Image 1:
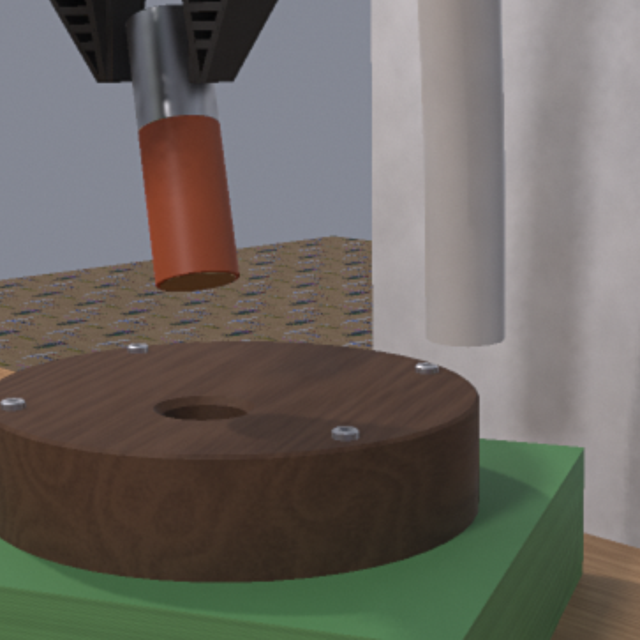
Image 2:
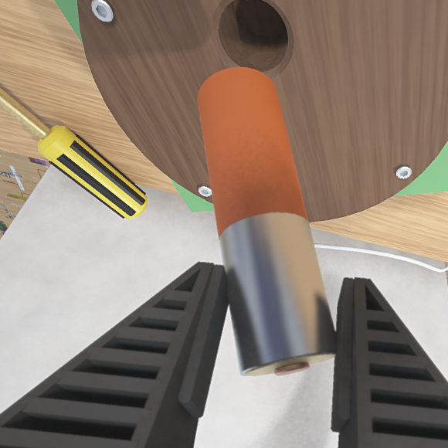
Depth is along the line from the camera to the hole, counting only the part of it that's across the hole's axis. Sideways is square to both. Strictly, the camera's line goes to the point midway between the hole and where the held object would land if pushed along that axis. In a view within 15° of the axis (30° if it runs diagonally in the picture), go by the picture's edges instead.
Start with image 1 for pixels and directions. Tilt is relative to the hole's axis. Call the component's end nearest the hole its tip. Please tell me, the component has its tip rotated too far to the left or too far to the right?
Too far to the right.
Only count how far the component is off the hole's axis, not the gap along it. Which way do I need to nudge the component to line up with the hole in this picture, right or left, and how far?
Right, 1.2 mm
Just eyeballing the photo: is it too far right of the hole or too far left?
It's too far left.
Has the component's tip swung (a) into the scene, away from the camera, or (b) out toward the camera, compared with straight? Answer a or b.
b
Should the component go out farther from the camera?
No
